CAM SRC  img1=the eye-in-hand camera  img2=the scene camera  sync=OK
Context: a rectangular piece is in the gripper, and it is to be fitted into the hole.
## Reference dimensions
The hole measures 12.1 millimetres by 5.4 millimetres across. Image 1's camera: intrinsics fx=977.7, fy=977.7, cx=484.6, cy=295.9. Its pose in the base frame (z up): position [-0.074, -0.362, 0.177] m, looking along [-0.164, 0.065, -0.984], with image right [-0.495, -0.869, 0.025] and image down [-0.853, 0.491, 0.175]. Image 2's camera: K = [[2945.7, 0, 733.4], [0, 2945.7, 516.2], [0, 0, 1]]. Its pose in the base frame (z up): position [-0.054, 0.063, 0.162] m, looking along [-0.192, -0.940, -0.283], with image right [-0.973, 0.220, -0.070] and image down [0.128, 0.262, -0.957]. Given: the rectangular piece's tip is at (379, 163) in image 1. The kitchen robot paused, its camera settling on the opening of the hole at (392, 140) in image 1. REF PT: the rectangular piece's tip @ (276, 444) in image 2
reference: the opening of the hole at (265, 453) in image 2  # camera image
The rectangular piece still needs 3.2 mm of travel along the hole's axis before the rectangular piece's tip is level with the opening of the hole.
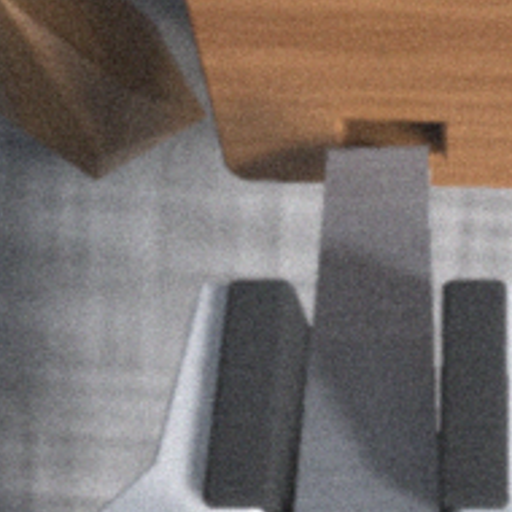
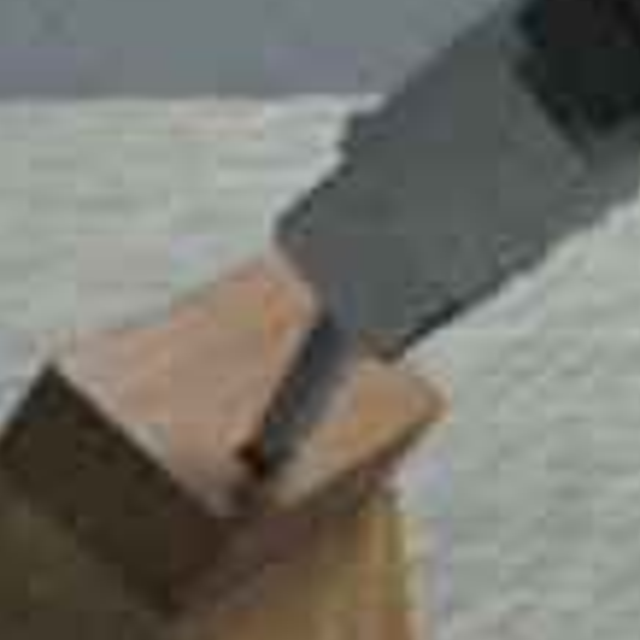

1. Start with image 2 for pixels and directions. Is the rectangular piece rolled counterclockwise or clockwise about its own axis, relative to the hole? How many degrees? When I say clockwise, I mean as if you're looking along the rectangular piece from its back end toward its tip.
Counterclockwise, 2°

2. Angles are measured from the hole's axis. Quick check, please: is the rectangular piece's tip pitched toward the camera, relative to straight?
Yes

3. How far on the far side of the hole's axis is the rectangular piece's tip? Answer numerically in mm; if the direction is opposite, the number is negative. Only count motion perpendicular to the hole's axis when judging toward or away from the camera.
-1.5

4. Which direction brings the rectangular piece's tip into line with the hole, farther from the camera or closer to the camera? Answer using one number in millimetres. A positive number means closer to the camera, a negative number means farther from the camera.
-1.5

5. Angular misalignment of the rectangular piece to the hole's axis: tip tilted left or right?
Right

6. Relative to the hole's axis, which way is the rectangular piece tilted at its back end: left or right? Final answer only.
Left
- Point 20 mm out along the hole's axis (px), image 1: (381, 267)
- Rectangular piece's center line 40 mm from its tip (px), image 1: (372, 423)
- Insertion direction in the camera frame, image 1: [0.00, -0.80, 0.60]
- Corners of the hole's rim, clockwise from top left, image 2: (231, 452), (270, 429), (297, 454), (259, 477)
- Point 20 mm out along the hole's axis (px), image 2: (339, 355)
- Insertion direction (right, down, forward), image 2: [-0.59, 0.68, 0.43]
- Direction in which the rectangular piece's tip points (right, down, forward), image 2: [-0.49, 0.79, 0.36]
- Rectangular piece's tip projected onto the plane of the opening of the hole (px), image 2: (265, 459)
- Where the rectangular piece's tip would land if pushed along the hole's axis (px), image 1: (381, 144)

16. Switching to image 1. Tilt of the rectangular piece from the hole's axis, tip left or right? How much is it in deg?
Left, 2°

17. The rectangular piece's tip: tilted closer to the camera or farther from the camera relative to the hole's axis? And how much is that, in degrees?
Farther, 9°
